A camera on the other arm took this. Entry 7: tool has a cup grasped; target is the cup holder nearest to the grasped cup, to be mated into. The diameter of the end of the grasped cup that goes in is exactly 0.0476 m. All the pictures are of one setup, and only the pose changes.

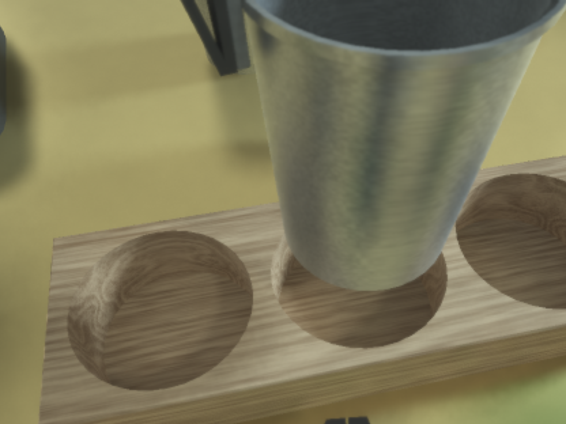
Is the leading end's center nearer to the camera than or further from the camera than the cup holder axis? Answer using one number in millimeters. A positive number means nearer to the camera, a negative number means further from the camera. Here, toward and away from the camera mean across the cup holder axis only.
0

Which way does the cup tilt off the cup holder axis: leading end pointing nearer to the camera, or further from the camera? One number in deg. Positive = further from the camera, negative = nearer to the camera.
0

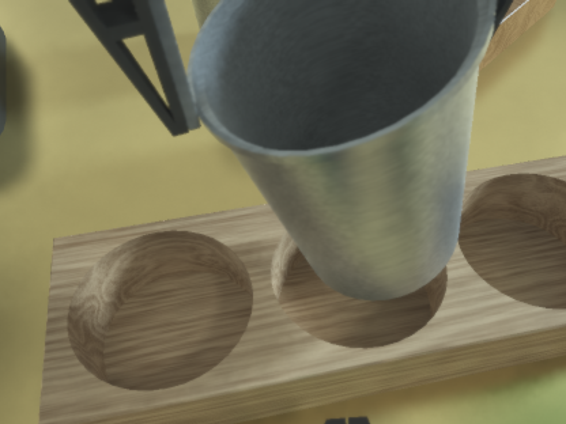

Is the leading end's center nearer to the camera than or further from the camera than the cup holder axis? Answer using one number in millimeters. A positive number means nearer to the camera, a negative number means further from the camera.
-3

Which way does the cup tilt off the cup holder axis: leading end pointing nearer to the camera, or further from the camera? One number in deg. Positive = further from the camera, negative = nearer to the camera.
+8

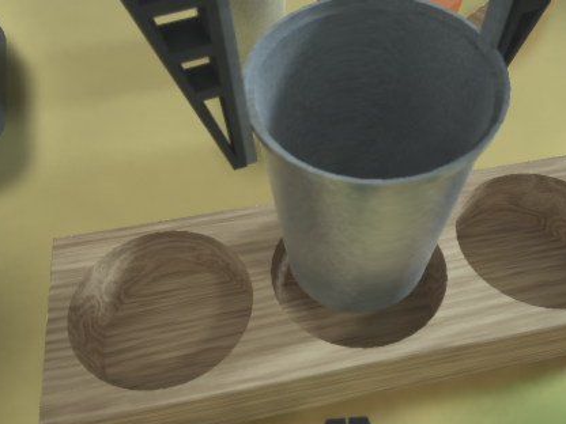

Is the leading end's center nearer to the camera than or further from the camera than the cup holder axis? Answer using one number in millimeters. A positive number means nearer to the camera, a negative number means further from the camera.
-6

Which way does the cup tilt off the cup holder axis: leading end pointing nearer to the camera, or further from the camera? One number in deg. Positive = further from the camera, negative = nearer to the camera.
+4

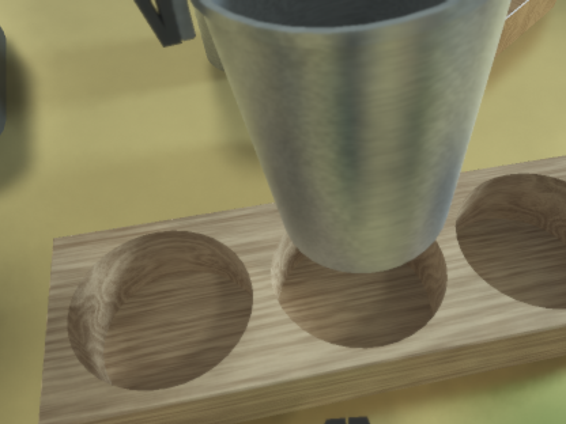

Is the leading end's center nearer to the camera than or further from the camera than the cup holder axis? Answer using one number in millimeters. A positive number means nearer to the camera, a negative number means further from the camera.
-3

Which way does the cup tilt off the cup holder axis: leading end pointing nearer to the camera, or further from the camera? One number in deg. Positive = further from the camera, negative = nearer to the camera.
+4
